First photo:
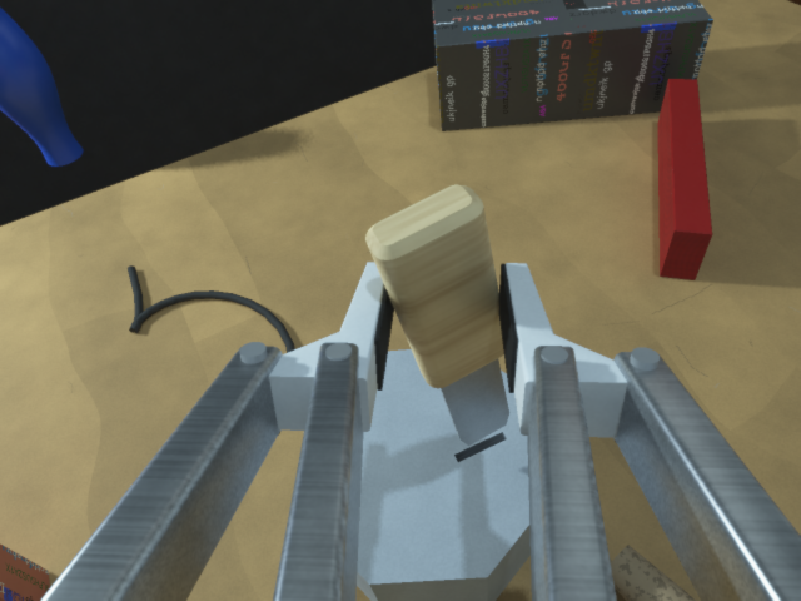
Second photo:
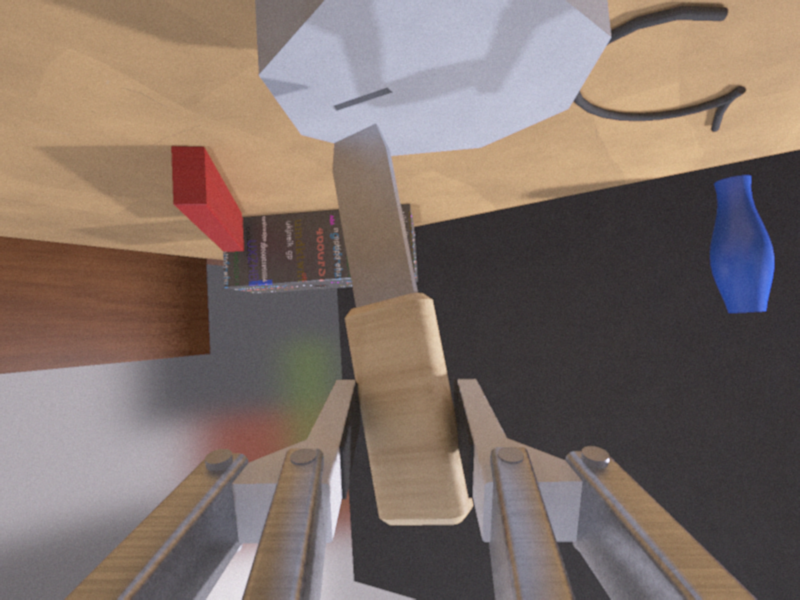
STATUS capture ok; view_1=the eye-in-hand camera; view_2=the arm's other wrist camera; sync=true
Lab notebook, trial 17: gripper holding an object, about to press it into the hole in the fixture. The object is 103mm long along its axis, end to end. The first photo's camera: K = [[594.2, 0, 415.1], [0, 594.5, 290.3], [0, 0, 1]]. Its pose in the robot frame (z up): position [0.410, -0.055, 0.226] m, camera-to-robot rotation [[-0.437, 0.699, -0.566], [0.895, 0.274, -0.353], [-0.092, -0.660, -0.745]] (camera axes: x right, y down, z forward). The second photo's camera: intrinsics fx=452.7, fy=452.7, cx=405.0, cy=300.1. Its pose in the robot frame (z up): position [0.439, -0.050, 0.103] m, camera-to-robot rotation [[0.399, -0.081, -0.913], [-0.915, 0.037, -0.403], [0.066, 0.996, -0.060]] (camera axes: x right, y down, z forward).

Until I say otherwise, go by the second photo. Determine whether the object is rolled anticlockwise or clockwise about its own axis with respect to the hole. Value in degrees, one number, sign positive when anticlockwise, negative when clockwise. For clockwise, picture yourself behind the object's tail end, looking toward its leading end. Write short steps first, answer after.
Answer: Across its leading end, its midline runs from (335, 143) to (376, 124)
Matched to the hole, that would run from (334, 143) to (376, 124)
So it's rolled about 1° anticlockwise
Final answer: 1

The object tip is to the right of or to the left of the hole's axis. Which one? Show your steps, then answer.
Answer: Leading end at (355, 134), hole at (360, 99)
Gap along the axis ≈ 10.0 mm
Pushed straight in, it lands at (353, 99)
Its miss has a component of 7.5 px to the left
Scale that way ≈ 3.59 px/mm
Offset = 7.5 / 3.59 = 2.1 mm
Final answer: Left

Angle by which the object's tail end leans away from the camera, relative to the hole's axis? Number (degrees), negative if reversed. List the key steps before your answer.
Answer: If it were straight, the object would be seen about 66° from end-on
It's seen about 62° from end-on
Its tail end leans 66 - 62 = 4° nearer to the camera, so its leading end points further from the camera
Final answer: -4

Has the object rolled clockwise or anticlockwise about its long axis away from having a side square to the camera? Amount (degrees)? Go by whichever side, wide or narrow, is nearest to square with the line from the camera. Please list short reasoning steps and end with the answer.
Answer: Across its leading end, its midline runs from (335, 143) to (376, 124)
Square to the camera, that would run from (330, 138) to (380, 129)
So it's rolled about 29° anticlockwise
Final answer: 29° anticlockwise

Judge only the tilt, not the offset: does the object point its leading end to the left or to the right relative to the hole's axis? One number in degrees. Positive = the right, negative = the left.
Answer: -7

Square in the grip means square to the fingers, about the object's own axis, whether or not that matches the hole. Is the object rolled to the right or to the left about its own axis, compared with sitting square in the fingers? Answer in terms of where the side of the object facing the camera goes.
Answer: Left
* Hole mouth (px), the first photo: (480, 446)
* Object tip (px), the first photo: (486, 434)
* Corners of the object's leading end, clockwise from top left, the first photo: (467, 443), (504, 422), (506, 425), (468, 446)
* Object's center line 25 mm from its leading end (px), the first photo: (476, 399)
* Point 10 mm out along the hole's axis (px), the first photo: (480, 432)
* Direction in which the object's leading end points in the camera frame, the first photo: [0.21, 0.60, 0.77]
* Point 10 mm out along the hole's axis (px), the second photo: (363, 134)
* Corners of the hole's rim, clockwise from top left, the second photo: (330, 106), (387, 87), (392, 92), (336, 111)
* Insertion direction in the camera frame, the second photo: [-0.07, -1.00, 0.06]
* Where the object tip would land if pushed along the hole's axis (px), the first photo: (486, 448)
